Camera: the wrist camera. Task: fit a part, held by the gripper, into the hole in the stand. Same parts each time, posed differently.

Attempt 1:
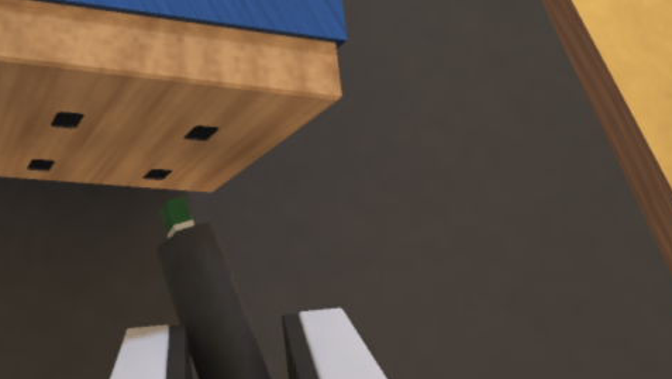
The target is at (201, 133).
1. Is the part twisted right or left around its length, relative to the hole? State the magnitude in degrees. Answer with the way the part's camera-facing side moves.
left, 7.3°
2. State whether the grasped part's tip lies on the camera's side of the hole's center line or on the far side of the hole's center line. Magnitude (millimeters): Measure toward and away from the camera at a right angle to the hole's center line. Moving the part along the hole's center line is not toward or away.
0 mm
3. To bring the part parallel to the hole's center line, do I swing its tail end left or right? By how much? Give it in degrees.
left, 17.8°
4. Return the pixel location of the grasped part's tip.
(171, 204)
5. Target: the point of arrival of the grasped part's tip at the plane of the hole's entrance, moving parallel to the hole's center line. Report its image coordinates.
(169, 135)

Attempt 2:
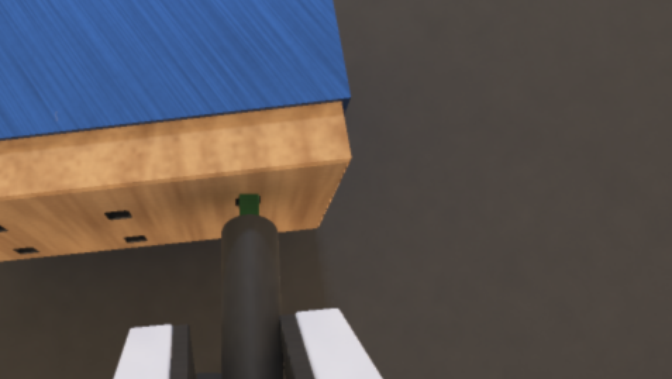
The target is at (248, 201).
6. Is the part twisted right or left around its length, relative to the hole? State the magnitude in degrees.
0.0°
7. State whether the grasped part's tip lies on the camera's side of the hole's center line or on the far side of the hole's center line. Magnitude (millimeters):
camera's side, 4 mm
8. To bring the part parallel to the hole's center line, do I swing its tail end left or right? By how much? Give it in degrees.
right, 5.9°
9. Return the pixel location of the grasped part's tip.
(249, 200)
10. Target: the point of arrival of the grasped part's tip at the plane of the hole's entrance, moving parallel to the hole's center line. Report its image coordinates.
(248, 195)

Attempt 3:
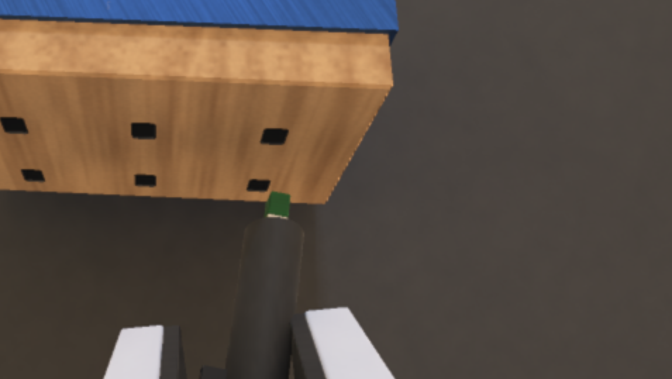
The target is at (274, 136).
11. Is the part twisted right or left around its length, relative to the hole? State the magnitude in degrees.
right, 1.5°
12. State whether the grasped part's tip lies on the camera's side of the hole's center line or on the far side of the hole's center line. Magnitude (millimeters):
camera's side, 2 mm
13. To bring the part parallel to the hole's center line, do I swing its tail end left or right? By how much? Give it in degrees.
right, 8.0°
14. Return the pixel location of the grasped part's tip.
(278, 198)
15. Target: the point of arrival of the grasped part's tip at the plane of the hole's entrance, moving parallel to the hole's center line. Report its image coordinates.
(276, 132)

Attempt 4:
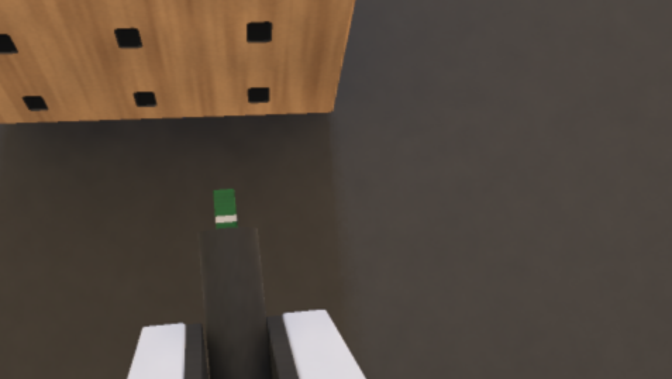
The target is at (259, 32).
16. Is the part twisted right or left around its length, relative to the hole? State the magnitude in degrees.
0.0°
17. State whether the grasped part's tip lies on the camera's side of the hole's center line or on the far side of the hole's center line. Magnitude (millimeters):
0 mm
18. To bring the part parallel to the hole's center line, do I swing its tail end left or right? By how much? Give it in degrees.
left, 3.5°
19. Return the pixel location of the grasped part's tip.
(223, 191)
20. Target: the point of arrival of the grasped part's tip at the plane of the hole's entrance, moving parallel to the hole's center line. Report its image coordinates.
(220, 35)

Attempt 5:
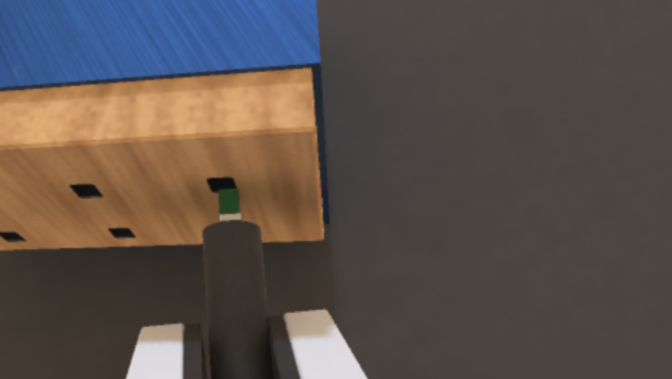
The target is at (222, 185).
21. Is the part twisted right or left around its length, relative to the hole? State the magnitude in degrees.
right, 5.8°
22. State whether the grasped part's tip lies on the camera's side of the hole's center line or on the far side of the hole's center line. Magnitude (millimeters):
far side, 1 mm
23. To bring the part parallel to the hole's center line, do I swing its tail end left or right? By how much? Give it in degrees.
left, 3.5°
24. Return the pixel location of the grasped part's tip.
(228, 193)
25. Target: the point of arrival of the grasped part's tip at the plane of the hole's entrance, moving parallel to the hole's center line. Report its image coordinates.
(228, 187)

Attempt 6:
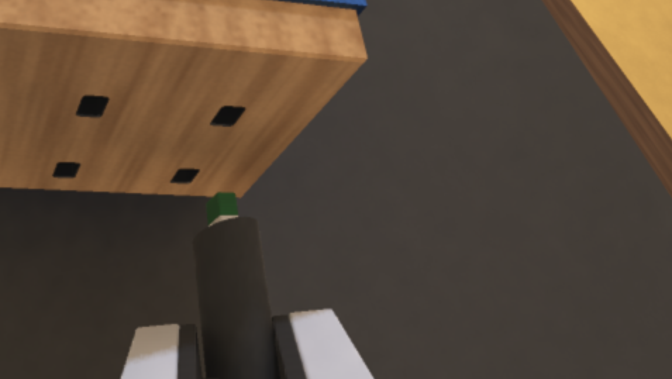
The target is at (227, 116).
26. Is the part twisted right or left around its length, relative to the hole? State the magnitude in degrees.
right, 1.3°
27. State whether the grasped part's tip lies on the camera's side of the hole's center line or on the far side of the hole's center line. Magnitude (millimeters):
far side, 6 mm
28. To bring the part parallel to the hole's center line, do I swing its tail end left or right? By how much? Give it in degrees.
right, 0.2°
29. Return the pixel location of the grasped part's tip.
(220, 198)
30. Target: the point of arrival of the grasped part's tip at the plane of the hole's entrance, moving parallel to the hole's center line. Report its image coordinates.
(212, 136)

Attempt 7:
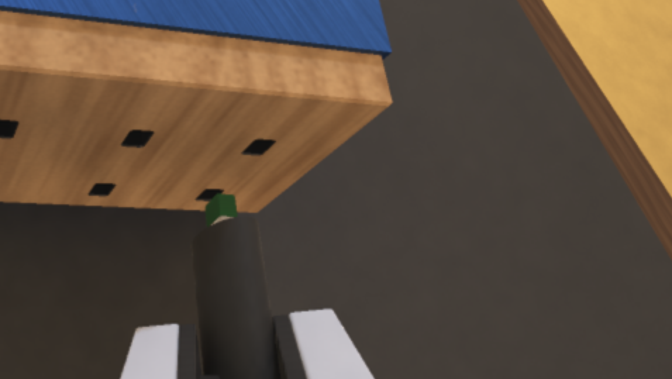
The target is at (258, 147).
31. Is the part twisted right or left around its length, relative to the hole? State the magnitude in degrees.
right, 1.6°
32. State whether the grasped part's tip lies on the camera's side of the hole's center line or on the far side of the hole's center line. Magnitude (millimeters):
camera's side, 5 mm
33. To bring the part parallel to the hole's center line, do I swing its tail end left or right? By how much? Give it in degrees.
left, 0.1°
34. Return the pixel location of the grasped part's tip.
(219, 200)
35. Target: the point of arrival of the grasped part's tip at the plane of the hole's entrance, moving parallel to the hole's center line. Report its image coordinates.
(212, 140)

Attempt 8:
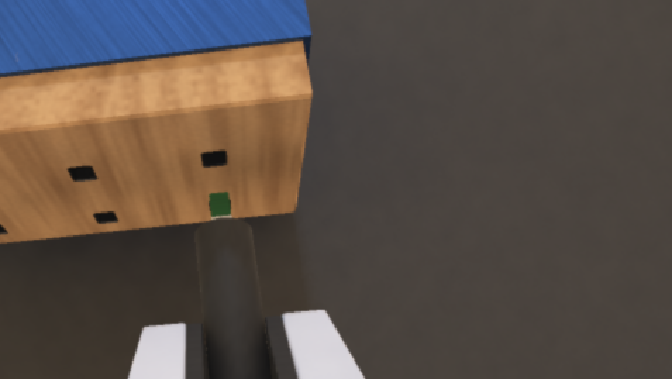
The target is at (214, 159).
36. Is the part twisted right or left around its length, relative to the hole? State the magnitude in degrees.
0.0°
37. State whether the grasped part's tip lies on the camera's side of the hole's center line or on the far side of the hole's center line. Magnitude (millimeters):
0 mm
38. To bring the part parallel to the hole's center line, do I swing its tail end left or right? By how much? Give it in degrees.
0.0°
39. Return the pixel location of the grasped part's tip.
(219, 198)
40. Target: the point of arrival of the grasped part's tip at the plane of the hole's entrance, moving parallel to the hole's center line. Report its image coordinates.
(214, 159)
